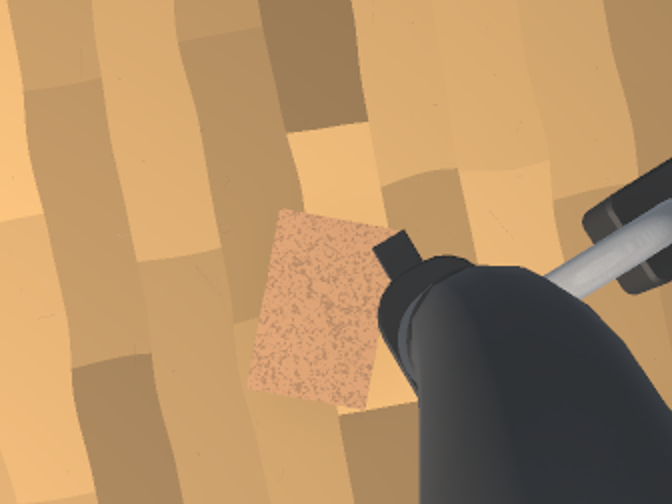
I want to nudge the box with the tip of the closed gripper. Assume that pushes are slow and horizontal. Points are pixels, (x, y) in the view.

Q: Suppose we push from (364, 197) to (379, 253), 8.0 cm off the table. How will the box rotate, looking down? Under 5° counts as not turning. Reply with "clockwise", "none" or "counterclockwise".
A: clockwise
